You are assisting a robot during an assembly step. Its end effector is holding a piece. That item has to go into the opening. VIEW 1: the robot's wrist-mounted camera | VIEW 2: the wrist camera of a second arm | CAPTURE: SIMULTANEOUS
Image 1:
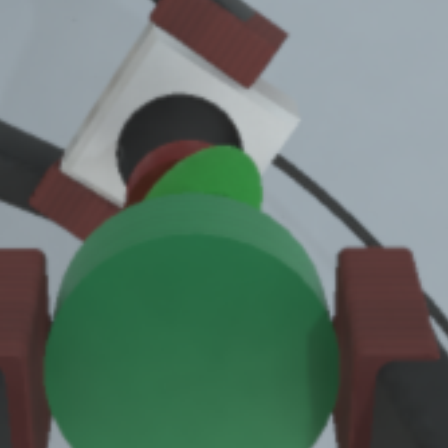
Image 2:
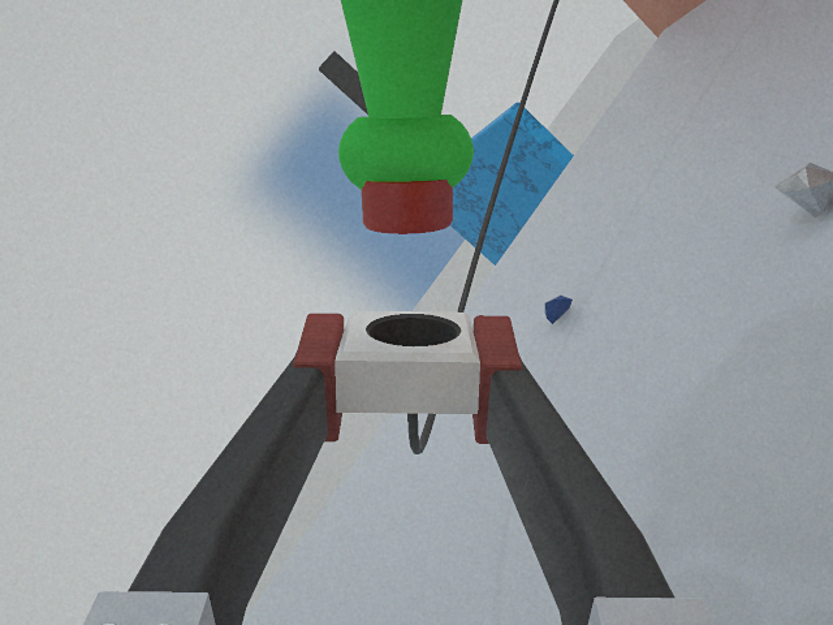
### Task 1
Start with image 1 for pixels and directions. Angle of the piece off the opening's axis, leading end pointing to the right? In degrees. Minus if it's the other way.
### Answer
0
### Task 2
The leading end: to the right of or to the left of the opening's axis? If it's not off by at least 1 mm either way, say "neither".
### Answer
right
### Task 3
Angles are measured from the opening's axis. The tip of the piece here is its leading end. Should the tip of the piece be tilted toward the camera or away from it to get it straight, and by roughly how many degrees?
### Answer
Toward the camera, 2°
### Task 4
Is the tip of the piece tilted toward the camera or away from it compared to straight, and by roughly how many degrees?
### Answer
Away from the camera, 2°
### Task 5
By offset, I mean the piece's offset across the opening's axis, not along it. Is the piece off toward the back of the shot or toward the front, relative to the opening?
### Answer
Toward the front
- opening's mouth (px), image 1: (179, 155)
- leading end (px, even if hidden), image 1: (188, 200)
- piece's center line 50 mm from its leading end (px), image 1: (191, 307)
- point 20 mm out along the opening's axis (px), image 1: (179, 189)
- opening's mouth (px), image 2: (413, 328)
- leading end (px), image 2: (407, 224)
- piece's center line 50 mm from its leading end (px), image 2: (402, 13)
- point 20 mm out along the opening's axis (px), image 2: (414, 257)
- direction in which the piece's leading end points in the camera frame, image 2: [0.02, 0.94, 0.34]
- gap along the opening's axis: 28.5 mm
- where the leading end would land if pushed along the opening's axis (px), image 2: (406, 327)
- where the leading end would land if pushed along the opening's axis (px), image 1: (189, 151)
